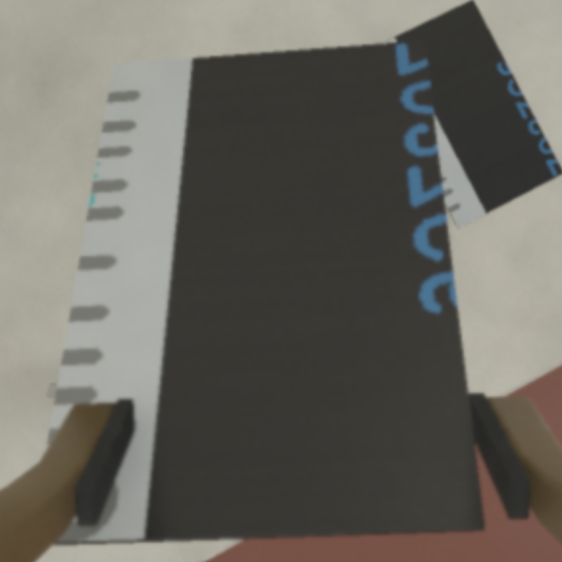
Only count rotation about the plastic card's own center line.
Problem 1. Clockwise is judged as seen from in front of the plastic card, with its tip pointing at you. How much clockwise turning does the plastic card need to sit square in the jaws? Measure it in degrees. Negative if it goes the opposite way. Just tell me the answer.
-5
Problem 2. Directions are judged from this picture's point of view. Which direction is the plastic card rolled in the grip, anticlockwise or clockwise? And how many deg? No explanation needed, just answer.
Anticlockwise, 5 deg
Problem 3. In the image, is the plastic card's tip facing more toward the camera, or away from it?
Away
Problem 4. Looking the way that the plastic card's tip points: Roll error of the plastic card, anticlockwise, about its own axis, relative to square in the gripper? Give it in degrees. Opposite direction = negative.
5
